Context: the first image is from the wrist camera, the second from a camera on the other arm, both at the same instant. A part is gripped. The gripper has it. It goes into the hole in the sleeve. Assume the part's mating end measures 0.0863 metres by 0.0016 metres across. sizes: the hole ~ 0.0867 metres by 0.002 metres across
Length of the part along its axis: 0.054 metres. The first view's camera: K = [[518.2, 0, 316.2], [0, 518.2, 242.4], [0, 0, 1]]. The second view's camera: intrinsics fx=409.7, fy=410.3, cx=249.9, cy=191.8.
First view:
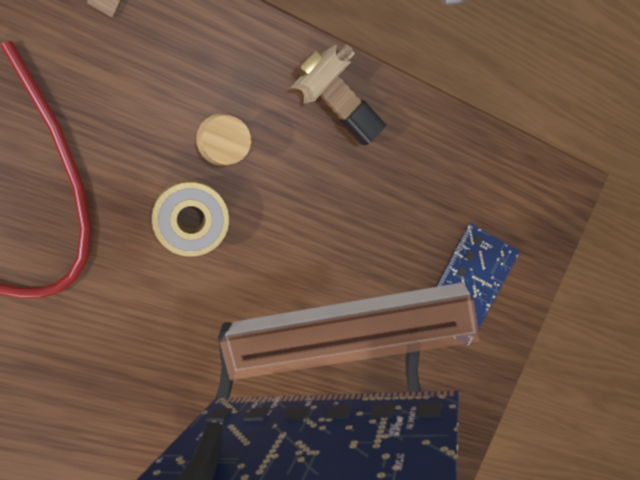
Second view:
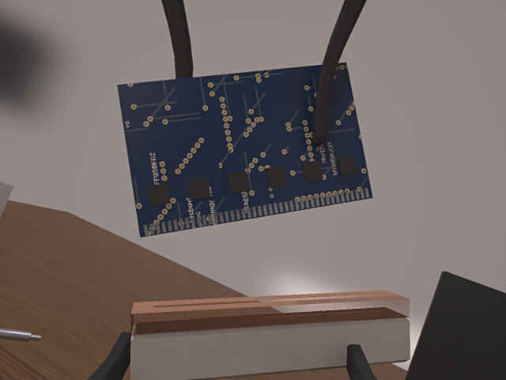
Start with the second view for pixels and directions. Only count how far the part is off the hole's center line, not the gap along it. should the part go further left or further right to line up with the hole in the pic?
further right
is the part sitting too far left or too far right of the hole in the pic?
too far left
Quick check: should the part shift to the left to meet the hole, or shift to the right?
It should shift to the right.
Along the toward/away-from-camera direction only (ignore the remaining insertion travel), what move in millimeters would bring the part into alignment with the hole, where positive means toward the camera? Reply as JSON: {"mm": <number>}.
{"mm": -7}
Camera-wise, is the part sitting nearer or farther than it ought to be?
nearer
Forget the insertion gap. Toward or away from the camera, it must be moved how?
Away from the camera
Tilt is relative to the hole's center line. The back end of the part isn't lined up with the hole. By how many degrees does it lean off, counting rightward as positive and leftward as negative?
-10°
